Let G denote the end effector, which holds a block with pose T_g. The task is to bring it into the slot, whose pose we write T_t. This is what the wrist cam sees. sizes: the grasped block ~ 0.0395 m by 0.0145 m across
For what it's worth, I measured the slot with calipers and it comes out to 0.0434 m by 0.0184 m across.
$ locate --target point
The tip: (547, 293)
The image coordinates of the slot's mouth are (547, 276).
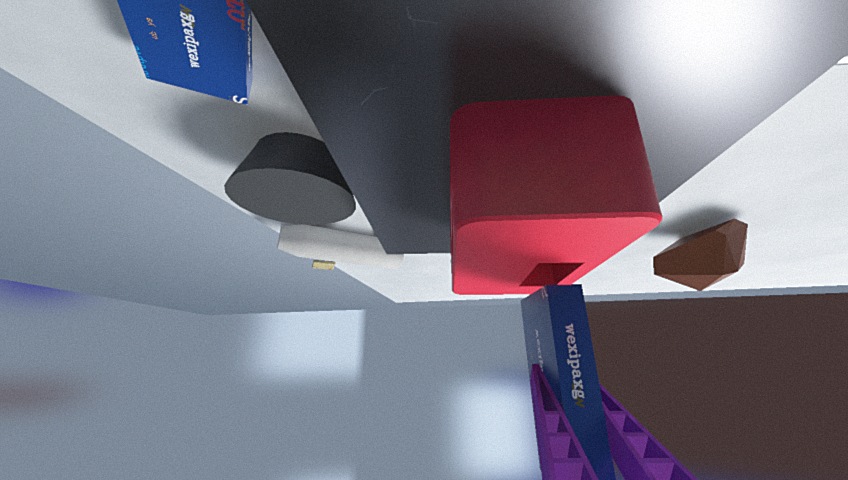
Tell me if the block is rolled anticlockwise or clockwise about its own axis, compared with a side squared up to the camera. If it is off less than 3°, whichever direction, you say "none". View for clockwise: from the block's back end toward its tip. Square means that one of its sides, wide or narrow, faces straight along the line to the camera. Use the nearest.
clockwise
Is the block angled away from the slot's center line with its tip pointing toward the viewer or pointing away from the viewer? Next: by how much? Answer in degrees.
toward, 2°
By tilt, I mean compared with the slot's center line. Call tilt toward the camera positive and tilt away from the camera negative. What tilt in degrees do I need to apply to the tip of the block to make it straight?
-2°
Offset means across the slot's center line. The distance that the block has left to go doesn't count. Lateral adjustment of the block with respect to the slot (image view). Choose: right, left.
Right
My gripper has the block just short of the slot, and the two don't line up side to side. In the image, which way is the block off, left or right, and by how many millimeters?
Left, 0.9 mm
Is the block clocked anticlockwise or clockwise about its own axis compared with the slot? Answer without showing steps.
clockwise
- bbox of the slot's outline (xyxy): [518, 262, 585, 286]
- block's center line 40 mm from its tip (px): (560, 387)
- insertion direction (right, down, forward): [0.00, -0.94, 0.34]
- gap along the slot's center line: 7.2 mm
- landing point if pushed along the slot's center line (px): (545, 277)
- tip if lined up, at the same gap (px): (549, 291)
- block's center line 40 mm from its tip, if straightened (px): (559, 388)
